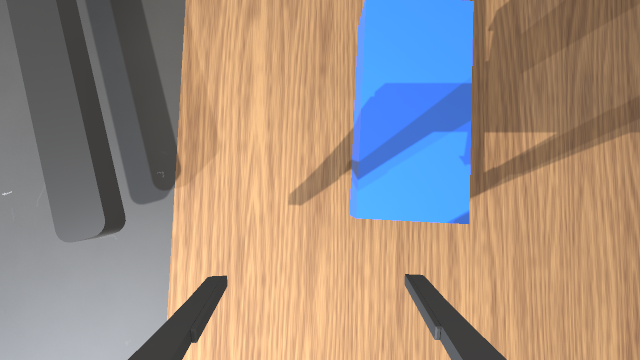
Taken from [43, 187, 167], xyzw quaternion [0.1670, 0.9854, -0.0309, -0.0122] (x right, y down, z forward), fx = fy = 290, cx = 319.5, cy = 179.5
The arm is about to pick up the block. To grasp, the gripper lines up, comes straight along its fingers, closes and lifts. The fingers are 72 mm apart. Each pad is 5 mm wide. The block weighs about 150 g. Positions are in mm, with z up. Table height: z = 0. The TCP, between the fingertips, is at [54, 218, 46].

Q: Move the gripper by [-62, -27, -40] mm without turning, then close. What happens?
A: It's held firmly, and lifts cleanly.

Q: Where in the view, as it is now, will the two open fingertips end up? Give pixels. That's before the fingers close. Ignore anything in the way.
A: [341, 174] and [469, 174]
